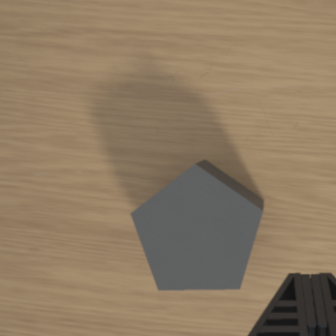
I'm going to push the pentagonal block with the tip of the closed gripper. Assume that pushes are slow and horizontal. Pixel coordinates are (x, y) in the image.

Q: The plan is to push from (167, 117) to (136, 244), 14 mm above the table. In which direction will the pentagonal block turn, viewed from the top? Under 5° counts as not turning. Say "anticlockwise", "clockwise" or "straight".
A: anticlockwise
